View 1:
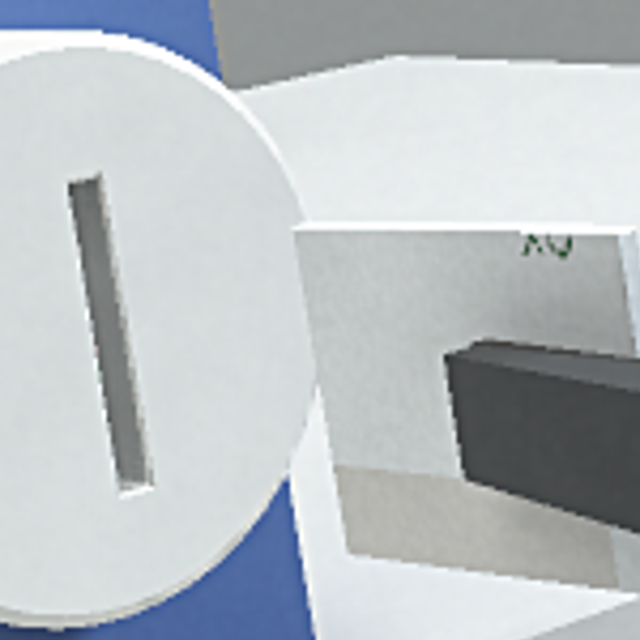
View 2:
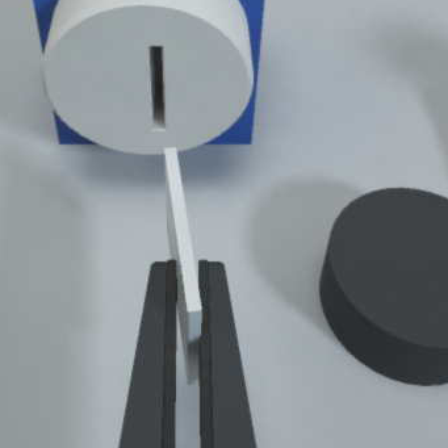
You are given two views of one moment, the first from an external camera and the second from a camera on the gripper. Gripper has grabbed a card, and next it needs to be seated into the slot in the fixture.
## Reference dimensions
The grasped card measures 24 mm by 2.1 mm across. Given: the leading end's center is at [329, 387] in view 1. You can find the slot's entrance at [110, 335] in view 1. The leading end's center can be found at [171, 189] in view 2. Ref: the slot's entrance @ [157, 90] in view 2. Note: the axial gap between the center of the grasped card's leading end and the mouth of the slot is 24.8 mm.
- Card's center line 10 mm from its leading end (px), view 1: [423, 394]
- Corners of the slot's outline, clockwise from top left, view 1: [69, 184], [99, 177], [151, 485], [122, 494]
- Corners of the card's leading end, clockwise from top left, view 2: [164, 147], [175, 146], [177, 226], [166, 227]
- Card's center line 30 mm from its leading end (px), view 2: [192, 338]
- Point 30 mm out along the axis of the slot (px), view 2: [151, 202]
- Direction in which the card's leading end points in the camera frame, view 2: [-0.13, -0.64, 0.76]
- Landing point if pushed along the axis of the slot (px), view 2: [173, 99]
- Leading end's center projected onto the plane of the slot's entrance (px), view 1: [153, 359]
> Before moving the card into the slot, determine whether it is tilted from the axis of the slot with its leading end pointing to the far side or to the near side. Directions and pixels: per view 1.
Near side
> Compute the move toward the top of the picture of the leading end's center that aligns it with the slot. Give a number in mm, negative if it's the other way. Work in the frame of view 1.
1.3
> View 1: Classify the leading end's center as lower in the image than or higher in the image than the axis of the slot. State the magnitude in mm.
Lower, 1.3 mm
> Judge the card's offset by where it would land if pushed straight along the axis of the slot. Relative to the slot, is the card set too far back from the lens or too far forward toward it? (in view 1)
Too far back from the lens, 4.2 mm.
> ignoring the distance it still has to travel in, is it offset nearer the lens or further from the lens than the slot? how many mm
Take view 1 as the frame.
further from the lens, 4.2 mm
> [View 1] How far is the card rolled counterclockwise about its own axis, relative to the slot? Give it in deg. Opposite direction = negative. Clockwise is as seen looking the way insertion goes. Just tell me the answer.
0
